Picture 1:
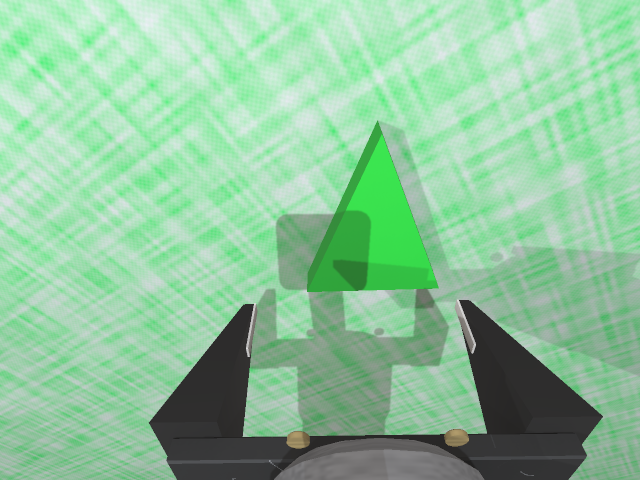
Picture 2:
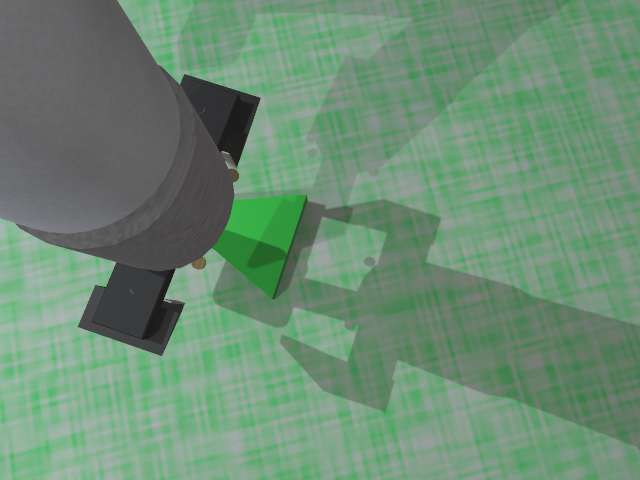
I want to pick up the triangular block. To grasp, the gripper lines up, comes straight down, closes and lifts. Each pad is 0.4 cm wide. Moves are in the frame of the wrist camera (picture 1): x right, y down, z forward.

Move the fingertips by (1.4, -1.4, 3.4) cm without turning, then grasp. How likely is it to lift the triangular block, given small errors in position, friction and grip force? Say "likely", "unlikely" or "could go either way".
unlikely

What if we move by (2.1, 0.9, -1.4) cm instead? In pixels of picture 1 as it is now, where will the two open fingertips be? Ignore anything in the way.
(314, 343) and (534, 339)

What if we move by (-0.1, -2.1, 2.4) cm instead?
(264, 247) and (434, 244)

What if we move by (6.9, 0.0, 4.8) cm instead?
(416, 290) and (565, 287)

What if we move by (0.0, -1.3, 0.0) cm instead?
(256, 271) and (455, 267)
